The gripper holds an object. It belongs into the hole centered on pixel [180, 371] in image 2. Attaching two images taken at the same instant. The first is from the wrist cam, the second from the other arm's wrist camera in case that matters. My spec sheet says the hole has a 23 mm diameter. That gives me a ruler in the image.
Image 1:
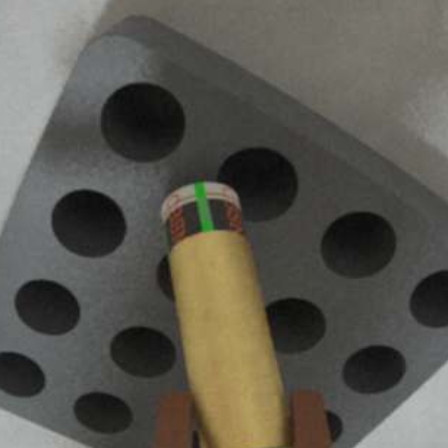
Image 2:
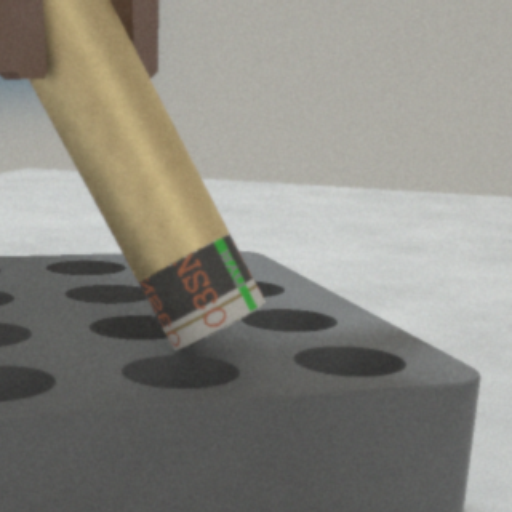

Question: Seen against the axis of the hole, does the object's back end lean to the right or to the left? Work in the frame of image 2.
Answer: Left
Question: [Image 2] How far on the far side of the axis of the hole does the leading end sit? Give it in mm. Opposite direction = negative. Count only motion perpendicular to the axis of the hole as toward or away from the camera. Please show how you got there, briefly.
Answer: Image 2: leading end at (220, 327), hole at (180, 371)
Image 1: leading end at (199, 205), hole at (257, 185)
Let g be the gap along the axis, d the offset away from image 2's camera, and s the offset to the right in image 2
s ≈ 7.8 mm
In image 2 it looks 9.0 mm out along the axis: 0.96 g + 0.28 d - 0.01 s = 9.0
In image 1 it looks -15.7 mm across the axis (right is positive): -0.77 d - 0.63 s = -15.7
Solving: g = 5.4 mm, d = 14.0 mm
=> +14.0
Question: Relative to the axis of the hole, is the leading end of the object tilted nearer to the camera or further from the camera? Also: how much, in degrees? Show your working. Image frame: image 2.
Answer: If it were straight, the object would be seen about 76° from end-on
It's seen about 87° from end-on
Its back end leans 87 - 76 = 11° further from the camera, so its leading end points nearer to the camera
=> Nearer, 11°
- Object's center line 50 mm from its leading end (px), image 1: (234, 378)
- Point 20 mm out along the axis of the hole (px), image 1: (258, 218)
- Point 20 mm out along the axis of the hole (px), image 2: (181, 267)
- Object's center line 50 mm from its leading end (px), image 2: (100, 99)
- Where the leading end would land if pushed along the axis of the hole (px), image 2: (220, 352)
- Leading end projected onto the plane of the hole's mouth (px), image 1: (200, 197)
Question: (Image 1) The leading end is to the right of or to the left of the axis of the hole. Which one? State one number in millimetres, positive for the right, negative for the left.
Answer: -15.3
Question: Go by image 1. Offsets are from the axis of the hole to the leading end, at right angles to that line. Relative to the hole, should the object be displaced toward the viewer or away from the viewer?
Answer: Toward the viewer
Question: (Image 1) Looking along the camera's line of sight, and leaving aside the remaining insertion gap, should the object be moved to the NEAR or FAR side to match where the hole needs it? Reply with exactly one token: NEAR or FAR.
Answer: NEAR
